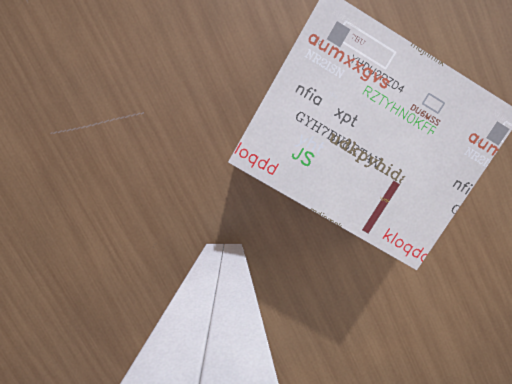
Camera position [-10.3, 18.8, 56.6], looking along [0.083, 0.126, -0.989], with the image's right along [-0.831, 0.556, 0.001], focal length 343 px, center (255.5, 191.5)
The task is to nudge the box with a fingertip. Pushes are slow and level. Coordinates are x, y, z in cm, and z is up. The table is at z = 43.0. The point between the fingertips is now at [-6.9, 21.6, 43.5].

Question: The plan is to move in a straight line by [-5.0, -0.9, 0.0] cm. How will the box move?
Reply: It slides along with almost no turn.

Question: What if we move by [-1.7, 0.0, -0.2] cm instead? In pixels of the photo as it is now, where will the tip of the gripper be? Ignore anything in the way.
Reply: [260, 224]
